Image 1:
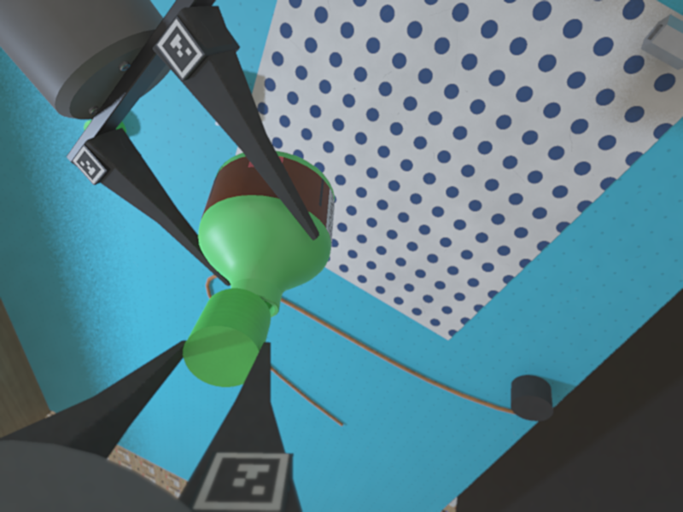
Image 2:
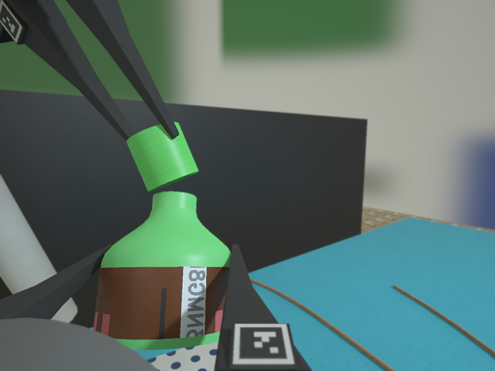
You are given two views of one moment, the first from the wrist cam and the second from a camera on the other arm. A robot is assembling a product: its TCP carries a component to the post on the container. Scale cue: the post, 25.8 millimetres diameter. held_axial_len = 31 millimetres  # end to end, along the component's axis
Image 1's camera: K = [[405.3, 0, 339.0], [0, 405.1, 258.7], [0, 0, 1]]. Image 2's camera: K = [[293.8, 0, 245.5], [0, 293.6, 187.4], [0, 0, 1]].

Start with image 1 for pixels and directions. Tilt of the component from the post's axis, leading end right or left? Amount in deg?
5° right

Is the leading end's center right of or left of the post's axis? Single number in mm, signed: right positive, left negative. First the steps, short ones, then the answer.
Leading end at (238, 316), post at (253, 307)
Gap along the axis ≈ 7.7 mm
Pushed straight on, it lands at (241, 302)
Its miss has a component of 13.2 px left
Scale that way ≈ 2.06 px/mm
Offset = 13.2 / 2.06 = 6.4 mm
Answer: -6.4

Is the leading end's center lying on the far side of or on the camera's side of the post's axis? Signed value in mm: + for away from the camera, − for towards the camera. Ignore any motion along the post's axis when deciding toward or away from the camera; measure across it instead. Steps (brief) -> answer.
Image 1: leading end at (238, 316), post at (253, 307)
Image 2: leading end at (173, 181), post at (175, 196)
Let g be the gap along the axis, d the offset away from image 1's camera, and s the offset to the right in image 1
s ≈ -6.4 mm
In image 1 it looks 5.3 mm out along the axis: 0.89 g + 0.46 d + 0.01 s = 5.3
In image 2 it looks -1.2 mm across the axis (right is positive): 0.95 d - 0.31 s = -1.2
Solving: g = 7.8 mm, d = -3.4 mm
Answer: -3.4

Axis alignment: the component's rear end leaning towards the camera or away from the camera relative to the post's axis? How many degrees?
29° towards
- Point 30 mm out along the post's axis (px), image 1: (242, 365)
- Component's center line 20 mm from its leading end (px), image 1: (228, 341)
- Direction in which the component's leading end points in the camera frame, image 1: [-0.01, -0.43, 0.90]
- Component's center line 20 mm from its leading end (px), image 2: (160, 150)
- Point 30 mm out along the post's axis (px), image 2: (177, 151)
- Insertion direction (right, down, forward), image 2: [0.01, 0.96, -0.28]
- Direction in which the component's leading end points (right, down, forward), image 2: [0.38, 0.92, 0.07]
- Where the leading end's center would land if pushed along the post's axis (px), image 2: (173, 193)

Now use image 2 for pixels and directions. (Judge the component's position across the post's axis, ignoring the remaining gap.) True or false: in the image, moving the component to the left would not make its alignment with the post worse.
False

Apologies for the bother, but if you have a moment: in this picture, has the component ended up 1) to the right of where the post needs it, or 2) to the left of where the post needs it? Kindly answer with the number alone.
2
